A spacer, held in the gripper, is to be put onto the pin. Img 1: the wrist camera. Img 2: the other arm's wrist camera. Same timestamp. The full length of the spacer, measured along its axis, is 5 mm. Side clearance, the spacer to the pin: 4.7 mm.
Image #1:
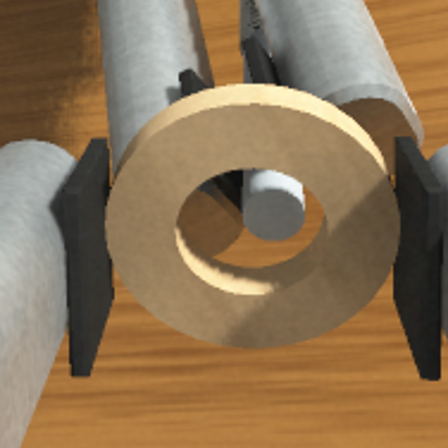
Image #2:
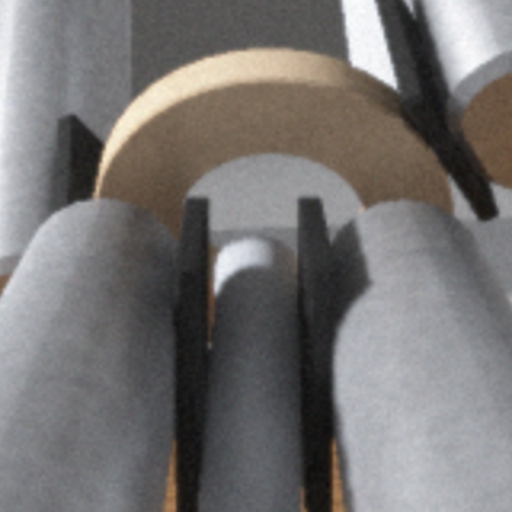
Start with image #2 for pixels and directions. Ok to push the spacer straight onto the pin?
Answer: Yes. It's lined up and straight, so guide it straight on.
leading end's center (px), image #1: [251, 207]
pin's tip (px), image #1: [273, 215]
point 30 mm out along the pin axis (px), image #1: [286, 444]
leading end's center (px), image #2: [272, 228]
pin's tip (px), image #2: [257, 266]
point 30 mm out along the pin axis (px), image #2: [263, 81]
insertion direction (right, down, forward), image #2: [-0.05, 0.47, -0.88]
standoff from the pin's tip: 1.5 mm
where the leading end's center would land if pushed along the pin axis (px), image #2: [272, 239]
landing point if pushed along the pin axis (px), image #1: [251, 199]
